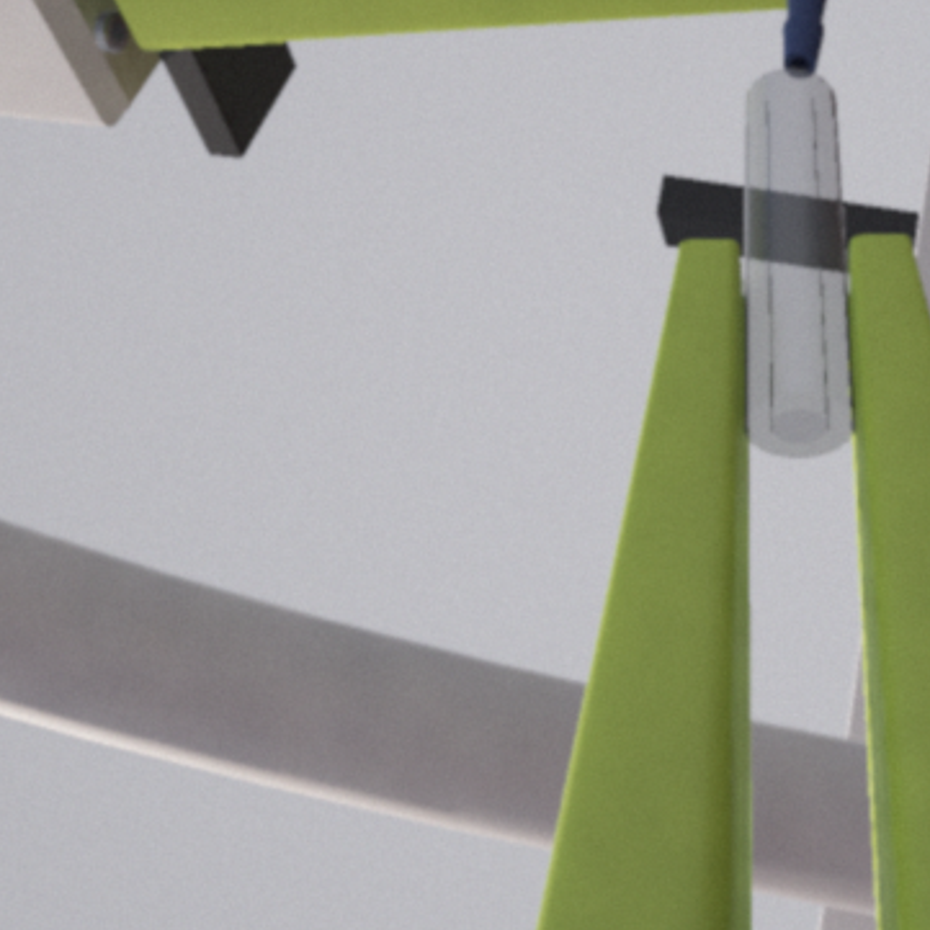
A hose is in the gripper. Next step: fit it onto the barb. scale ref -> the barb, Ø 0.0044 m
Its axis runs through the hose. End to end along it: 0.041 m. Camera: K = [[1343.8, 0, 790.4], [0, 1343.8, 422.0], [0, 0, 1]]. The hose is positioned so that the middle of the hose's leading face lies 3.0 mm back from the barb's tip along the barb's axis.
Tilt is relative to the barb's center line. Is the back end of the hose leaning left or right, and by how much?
Right, 5.1°
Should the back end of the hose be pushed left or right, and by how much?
Left, 5.1°
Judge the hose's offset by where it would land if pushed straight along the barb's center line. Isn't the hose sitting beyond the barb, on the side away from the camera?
Yes
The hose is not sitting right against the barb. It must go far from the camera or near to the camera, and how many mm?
Near to the camera, by 2.5 mm.
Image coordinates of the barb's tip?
(800, 65)
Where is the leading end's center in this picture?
(790, 103)
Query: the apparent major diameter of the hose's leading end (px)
92
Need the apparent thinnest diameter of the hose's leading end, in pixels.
72
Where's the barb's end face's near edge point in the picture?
(801, 51)
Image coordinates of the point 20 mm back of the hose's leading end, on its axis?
(794, 247)
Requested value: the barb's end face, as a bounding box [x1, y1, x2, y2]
[783, 51, 816, 79]
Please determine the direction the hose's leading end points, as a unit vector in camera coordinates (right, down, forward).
[-0.02, -0.81, 0.59]
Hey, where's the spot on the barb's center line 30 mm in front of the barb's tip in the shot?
(778, 287)
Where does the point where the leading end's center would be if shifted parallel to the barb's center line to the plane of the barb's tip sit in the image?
(792, 84)
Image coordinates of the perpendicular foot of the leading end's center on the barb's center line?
(798, 85)
